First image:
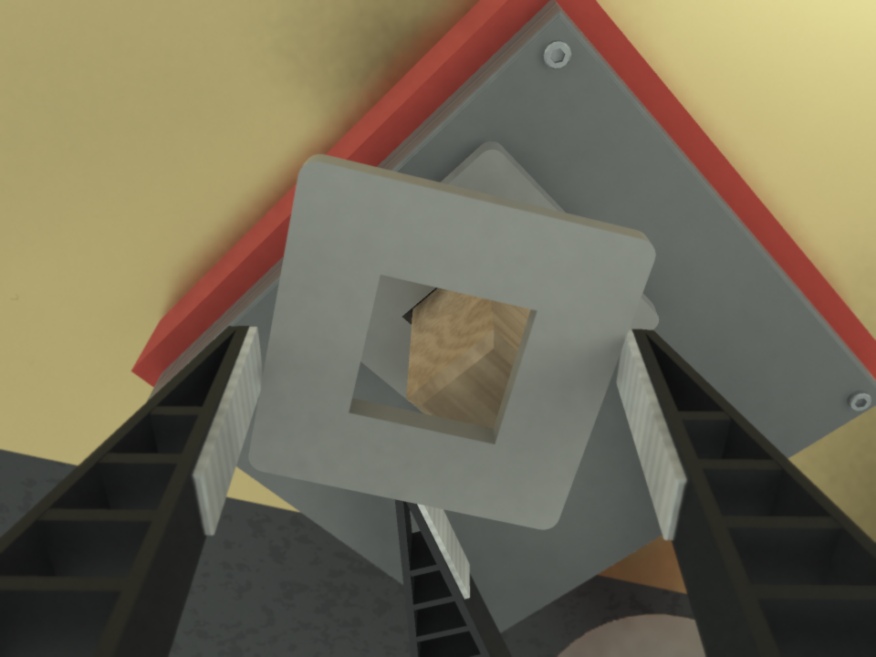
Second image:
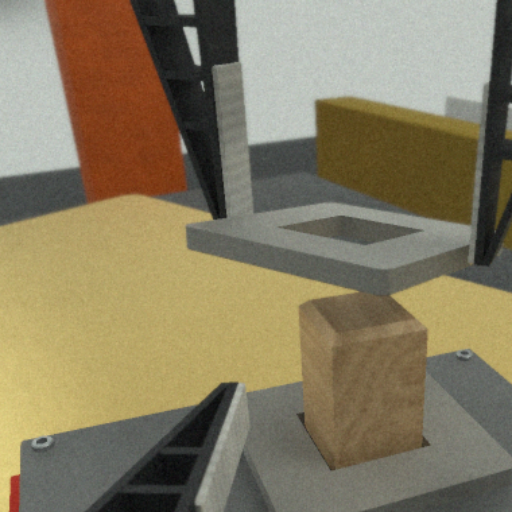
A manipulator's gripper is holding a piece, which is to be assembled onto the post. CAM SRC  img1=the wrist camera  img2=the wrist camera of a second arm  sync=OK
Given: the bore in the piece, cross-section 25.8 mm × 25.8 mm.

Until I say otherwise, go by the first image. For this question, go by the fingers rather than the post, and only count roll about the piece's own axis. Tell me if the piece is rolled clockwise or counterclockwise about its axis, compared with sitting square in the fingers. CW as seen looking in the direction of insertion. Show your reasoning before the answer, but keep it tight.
Across its leading end, its midline runs from (277, 312) to (598, 384)
Square in the fingers, that would run from (275, 347) to (605, 351)
So it's rolled about 13° clockwise
So: Clockwise
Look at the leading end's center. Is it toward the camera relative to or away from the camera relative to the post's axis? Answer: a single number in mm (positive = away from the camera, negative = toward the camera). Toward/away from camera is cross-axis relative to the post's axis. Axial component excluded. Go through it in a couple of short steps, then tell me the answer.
The first image: leading end at (440, 349), post at (489, 406)
The second image: leading end at (351, 250), post at (361, 309)
Let g be the gap along the axis, d the offset away from the first image's camera, and s the offset to the right in the first image
s ≈ -8.6 mm
In the first image it looks -10.3 mm out along the axis: 0.6 g + 0.8 d + 0.04 s = -10.3
In the second image it looks 14.1 mm out along the axis: 0.91 g - 0.39 d - 0.14 s = 14.1
Solving: g = 6.7 mm, d = -17.5 mm
So: -17.5
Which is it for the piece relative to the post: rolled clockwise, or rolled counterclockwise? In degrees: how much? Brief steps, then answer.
Across its leading end, its midline runs from (277, 312) to (598, 384)
Matched to the post, that would run from (319, 235) to (548, 451)
So it's rolled about 32° counterclockwise
So: Counterclockwise, 32°
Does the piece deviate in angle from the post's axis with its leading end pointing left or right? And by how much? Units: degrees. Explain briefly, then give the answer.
Leading end at (440, 349)
10 mm back along its center line: (440, 376)
If it were straight, that would be at (439, 383)
The difference has a component of 0.5 px right
At about 6.22 px/mm, that's 0.5 / 6.22 = 0.1 mm
Its rear end leans asin(0.1 / 10) = 1° that way, so its leading end points left
So: Left, 1°
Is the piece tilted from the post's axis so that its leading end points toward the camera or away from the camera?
Away
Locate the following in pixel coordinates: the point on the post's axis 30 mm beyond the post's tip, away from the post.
(497, 520)
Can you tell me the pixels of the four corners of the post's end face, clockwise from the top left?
(420, 405), (493, 348), (559, 408), (486, 460)
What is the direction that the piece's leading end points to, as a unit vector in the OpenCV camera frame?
[0.01, -0.41, 0.91]
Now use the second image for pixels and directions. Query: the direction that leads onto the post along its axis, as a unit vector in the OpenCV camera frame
[-0.01, 0.86, 0.52]
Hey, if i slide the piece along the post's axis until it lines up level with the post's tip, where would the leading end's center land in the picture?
(351, 276)
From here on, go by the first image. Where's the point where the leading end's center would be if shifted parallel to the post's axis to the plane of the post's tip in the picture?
(440, 329)
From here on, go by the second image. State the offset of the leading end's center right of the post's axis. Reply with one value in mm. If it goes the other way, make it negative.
-2.1
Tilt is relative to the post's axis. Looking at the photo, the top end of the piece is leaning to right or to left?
right
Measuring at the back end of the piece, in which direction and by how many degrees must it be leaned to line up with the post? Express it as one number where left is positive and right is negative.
+3°
